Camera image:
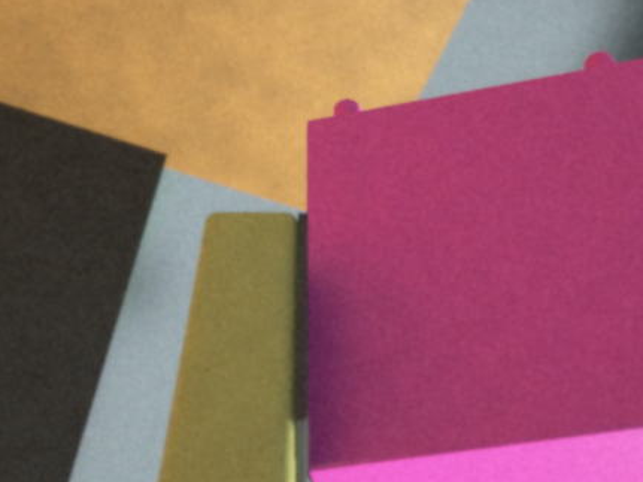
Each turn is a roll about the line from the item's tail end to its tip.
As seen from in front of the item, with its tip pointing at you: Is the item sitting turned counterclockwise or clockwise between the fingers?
Clockwise
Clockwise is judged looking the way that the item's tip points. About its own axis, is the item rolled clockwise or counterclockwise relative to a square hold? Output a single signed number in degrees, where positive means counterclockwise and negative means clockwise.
12
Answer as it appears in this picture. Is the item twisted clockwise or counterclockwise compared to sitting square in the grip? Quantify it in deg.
12° counterclockwise
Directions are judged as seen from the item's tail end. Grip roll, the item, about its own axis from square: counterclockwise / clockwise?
Counterclockwise
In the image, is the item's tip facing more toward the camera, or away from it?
Away
